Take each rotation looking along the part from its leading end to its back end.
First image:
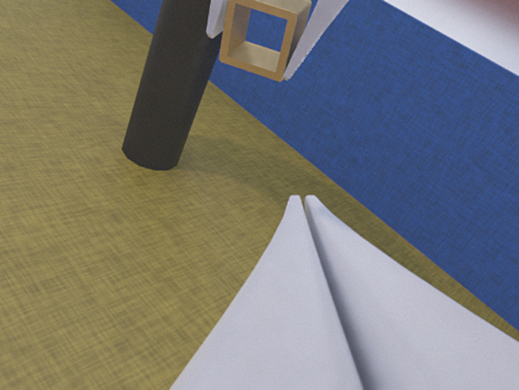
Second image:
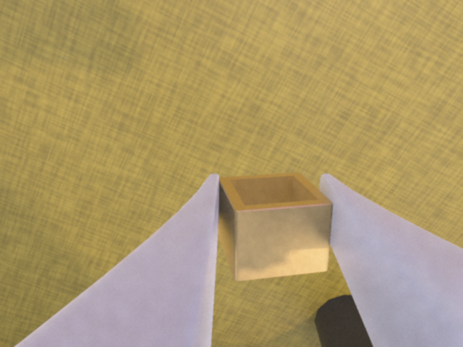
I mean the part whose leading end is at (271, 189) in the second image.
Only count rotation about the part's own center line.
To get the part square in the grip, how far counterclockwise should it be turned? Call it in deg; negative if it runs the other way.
-11

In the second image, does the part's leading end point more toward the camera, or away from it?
Toward

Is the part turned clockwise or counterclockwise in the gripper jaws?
Counterclockwise
